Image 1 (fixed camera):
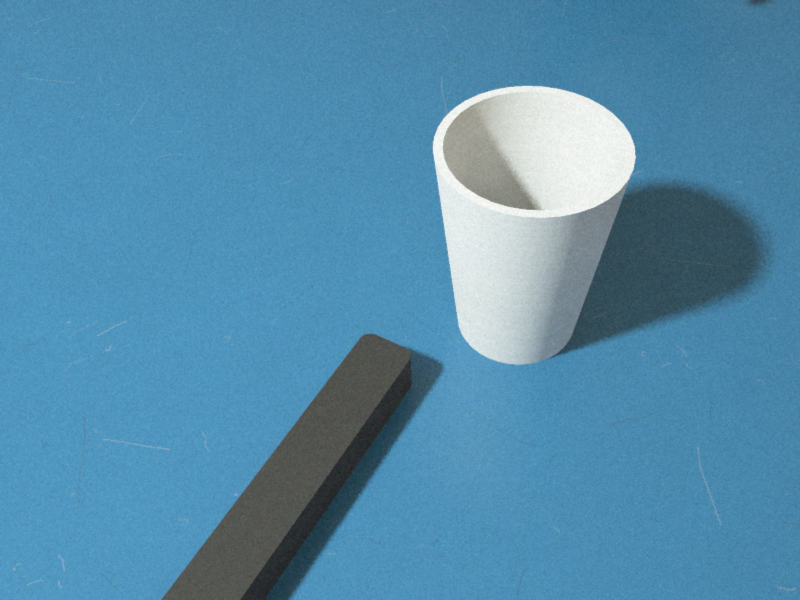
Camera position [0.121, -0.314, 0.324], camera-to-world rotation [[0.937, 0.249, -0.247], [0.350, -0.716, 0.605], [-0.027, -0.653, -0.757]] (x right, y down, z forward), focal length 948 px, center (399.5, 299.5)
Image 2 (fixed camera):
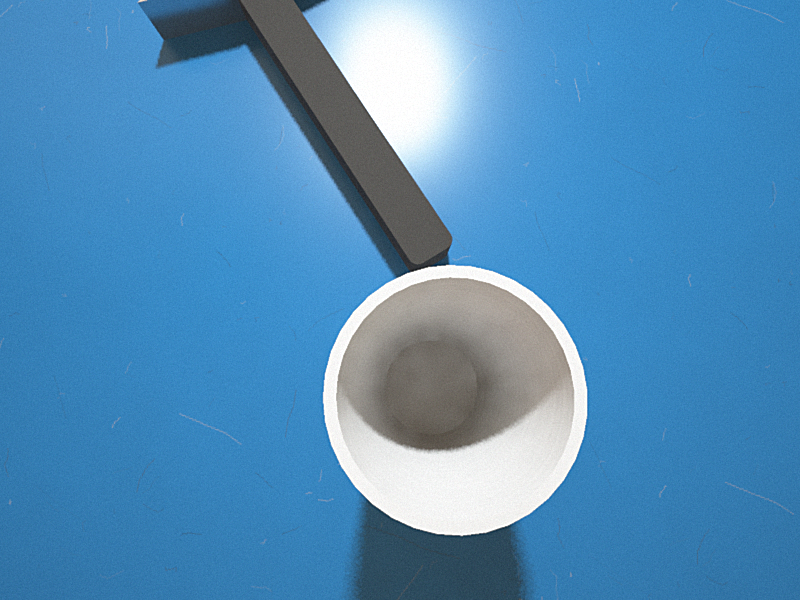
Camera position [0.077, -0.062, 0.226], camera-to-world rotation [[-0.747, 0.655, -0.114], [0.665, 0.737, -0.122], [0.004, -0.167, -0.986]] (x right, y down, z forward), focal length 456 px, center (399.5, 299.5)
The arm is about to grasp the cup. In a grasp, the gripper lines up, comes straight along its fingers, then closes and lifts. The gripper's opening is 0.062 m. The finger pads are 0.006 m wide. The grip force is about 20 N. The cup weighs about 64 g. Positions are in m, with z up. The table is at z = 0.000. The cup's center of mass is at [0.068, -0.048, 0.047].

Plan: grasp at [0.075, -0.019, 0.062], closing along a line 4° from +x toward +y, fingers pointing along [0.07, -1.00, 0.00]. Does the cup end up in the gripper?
No
